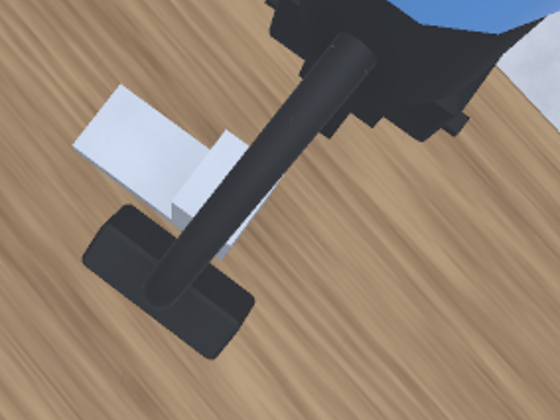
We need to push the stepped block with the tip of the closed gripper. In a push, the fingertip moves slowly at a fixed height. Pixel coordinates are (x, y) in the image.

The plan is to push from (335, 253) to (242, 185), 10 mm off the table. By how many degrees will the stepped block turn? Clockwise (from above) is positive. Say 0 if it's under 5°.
-9
